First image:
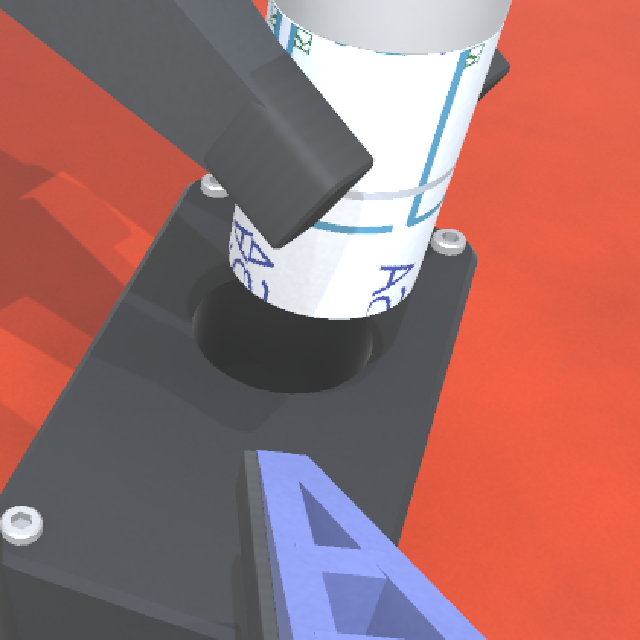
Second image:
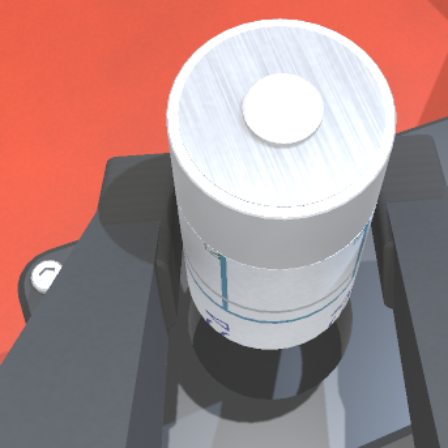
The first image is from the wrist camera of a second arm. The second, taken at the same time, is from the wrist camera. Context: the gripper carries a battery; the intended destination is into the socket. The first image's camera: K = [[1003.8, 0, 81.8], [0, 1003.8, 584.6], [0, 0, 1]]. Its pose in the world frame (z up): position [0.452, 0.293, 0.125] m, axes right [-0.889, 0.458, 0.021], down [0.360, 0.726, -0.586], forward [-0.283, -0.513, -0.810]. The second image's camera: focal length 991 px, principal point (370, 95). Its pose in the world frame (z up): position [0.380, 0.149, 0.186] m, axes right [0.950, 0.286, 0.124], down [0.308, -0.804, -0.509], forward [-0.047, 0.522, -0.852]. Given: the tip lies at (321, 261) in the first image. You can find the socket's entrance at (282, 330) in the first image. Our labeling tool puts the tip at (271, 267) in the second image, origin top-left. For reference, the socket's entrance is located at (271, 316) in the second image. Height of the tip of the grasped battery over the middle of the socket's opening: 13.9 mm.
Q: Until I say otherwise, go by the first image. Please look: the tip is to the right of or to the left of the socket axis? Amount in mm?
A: 3.1 mm right
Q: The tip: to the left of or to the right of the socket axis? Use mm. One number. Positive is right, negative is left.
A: 3.1
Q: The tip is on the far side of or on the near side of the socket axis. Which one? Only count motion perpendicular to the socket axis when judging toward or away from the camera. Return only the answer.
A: near side
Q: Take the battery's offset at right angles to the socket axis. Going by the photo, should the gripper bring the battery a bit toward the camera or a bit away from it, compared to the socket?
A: A bit away from the camera, 1.1 mm.
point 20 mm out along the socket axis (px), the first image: (309, 214)
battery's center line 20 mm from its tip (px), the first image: (355, 122)
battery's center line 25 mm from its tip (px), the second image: (276, 202)
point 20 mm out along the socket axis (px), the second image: (276, 273)
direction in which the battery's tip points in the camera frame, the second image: [-0.11, 0.50, 0.86]
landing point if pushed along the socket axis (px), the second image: (268, 297)
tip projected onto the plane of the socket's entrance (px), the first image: (301, 339)
